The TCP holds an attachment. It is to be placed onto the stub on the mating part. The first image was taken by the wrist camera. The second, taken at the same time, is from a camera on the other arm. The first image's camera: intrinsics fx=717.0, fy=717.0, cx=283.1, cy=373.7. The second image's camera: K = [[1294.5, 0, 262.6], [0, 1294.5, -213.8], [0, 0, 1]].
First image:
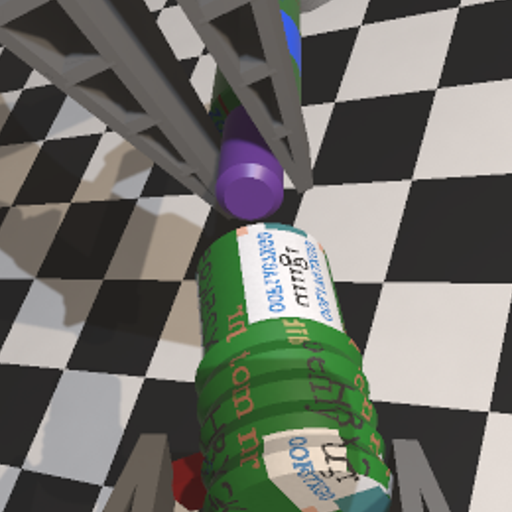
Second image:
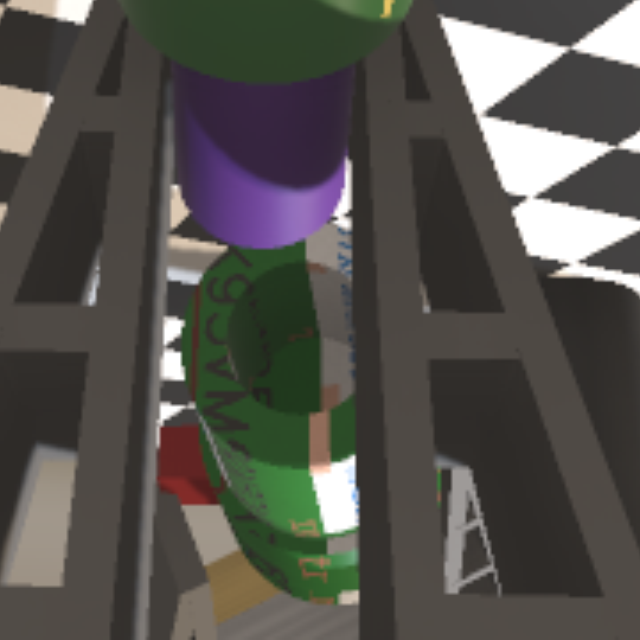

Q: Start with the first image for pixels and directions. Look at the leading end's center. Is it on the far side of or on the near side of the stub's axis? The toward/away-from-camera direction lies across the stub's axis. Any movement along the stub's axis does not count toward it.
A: near side
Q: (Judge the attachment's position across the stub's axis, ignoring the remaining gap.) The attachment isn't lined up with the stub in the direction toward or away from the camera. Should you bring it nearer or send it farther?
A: Farther
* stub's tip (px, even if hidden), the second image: (261, 184)
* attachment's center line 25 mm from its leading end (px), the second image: (318, 418)
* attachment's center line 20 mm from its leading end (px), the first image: (275, 356)
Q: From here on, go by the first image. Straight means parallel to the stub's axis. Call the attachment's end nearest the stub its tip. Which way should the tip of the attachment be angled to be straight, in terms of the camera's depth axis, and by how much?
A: Away from the camera, 2.0°
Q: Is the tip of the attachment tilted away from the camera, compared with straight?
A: No
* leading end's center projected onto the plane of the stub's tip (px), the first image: (266, 191)
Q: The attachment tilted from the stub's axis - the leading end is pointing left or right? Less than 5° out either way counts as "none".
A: left
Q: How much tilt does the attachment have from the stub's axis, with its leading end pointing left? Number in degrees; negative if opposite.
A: 8.5
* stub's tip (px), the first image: (248, 198)
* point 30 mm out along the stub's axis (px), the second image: (258, 347)
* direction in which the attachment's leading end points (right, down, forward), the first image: [-0.13, -0.78, 0.62]
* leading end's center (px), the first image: (262, 274)
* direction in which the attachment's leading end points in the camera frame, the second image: [-0.10, -0.69, -0.72]
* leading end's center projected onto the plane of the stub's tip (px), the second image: (310, 187)
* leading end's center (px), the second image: (301, 335)
